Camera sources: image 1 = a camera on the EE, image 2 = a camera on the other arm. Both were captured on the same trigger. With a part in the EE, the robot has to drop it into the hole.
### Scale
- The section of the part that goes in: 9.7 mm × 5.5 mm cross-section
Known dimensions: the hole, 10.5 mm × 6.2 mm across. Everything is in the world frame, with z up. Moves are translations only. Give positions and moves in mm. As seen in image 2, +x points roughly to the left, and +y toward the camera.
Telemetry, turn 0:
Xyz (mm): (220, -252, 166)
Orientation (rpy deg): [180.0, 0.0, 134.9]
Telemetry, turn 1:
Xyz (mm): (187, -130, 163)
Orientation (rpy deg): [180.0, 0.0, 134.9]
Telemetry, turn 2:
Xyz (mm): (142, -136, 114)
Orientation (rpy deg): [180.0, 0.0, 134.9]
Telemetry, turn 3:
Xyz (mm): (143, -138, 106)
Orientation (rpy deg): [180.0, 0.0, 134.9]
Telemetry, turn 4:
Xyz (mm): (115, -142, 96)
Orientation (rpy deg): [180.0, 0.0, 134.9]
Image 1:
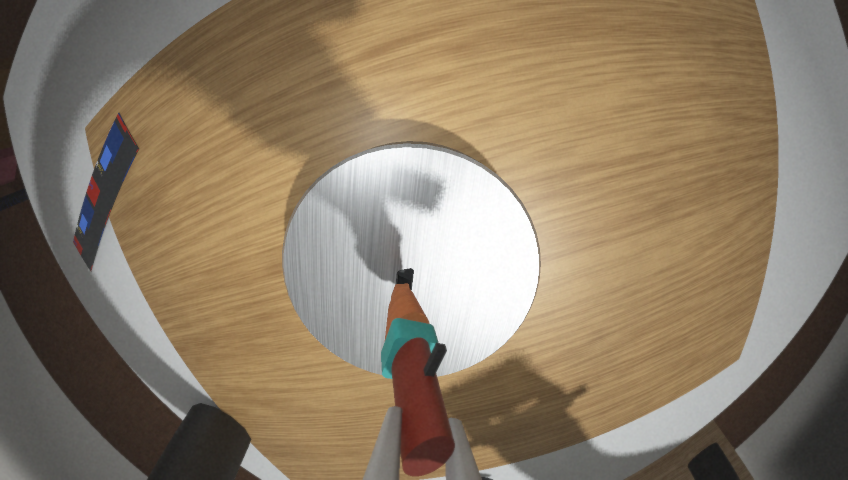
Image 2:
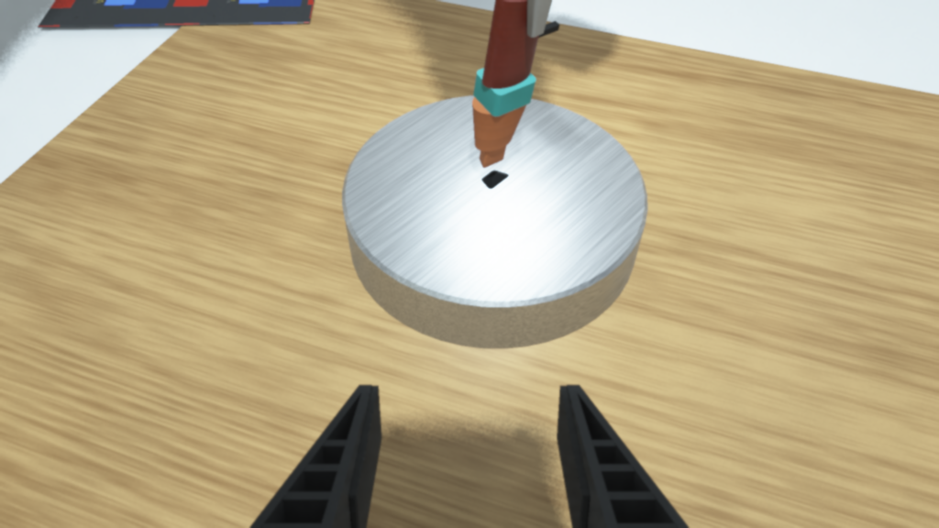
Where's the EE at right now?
(115, -142, 96)
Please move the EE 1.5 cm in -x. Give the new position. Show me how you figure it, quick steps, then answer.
Now at (115, -142, 96)
Move by (-15, 0, 0)
x: 115 - 15 = 100
y: -142 + 0 = -142
z: 96 + 0 = 96
Answer: (100, -142, 96)
